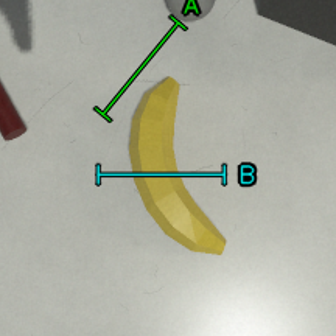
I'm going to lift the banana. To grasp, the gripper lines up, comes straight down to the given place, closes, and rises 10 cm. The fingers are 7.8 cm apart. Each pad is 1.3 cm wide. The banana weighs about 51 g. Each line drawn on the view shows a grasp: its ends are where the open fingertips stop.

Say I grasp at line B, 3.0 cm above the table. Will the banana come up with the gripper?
No.
